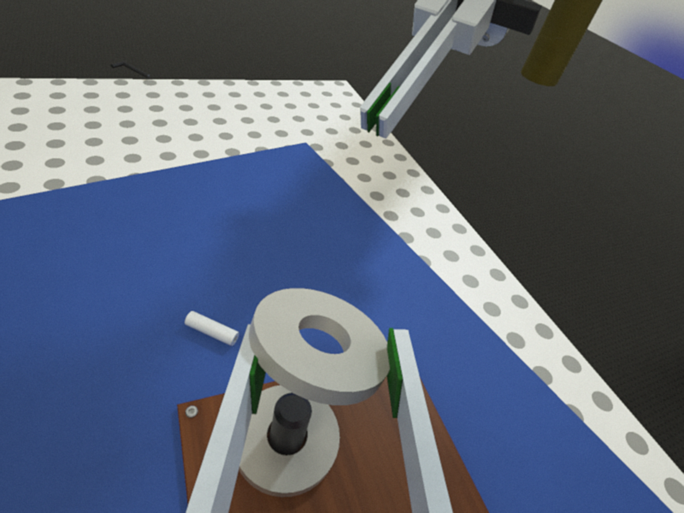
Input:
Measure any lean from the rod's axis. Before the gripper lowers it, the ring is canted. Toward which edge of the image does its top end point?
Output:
Right

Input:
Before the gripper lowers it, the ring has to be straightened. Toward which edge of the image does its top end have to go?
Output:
Left

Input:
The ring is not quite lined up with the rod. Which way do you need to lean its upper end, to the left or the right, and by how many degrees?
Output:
To the left, 9°

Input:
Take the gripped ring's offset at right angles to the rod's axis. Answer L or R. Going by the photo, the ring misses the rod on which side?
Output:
R

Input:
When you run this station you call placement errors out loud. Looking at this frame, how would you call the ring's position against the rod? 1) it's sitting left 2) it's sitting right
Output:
2

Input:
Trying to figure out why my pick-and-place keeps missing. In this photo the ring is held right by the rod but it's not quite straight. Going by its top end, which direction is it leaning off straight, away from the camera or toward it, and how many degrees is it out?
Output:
Away from the camera, 18°

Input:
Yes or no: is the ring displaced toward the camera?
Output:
No

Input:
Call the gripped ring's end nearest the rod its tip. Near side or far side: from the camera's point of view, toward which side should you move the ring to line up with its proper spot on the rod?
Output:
Near side
